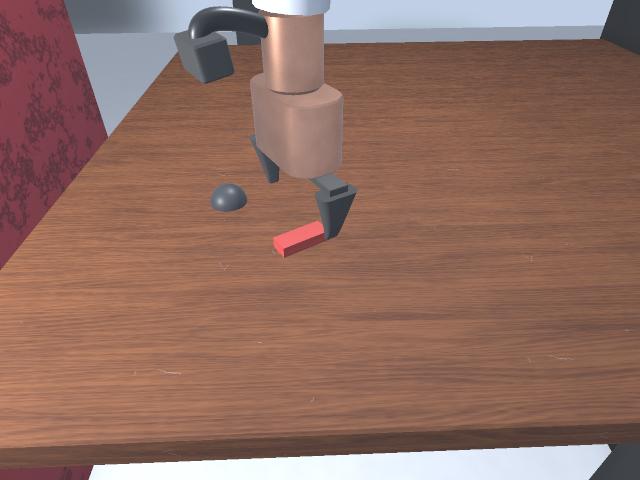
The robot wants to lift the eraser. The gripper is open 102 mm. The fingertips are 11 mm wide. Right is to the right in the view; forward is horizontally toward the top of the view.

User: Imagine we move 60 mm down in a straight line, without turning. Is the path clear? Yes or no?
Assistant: No
